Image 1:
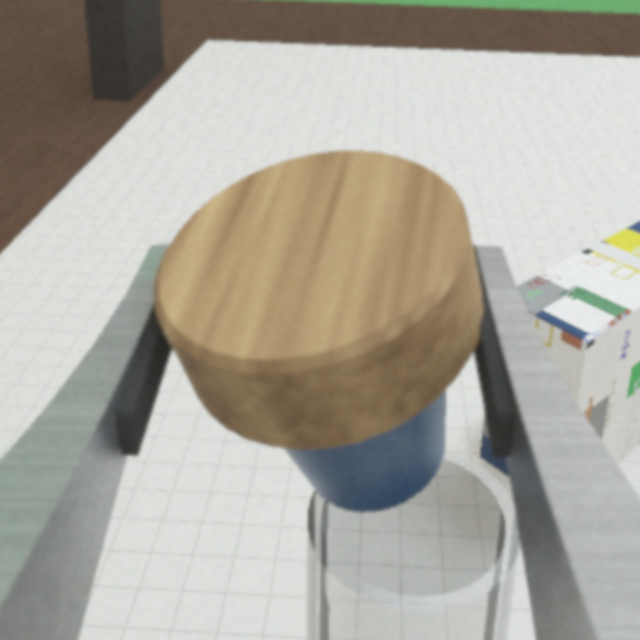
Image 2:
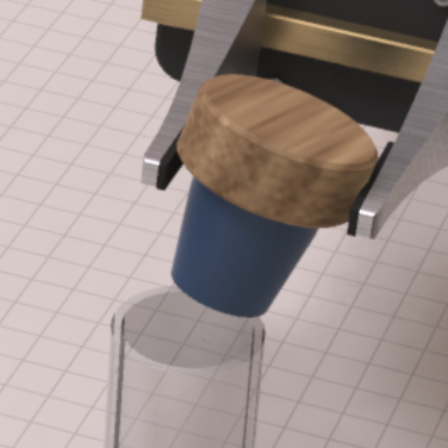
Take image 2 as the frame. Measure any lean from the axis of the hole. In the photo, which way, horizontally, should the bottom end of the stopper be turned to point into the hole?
Right

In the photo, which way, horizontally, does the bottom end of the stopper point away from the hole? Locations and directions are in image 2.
Left

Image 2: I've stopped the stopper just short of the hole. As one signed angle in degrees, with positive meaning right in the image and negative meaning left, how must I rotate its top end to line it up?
-16.6°

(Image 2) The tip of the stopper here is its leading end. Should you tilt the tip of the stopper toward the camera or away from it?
away

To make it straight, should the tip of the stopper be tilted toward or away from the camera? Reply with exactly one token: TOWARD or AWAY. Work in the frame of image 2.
AWAY

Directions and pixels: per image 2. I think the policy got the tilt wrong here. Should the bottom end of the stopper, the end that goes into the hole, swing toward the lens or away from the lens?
away

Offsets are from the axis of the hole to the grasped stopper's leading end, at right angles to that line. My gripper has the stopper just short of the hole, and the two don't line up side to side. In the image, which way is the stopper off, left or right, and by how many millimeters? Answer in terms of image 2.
Right, 5.7 mm

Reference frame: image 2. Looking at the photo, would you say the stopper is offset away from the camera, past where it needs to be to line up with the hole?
No

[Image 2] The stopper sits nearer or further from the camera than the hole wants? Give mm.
Nearer, 2.7 mm.
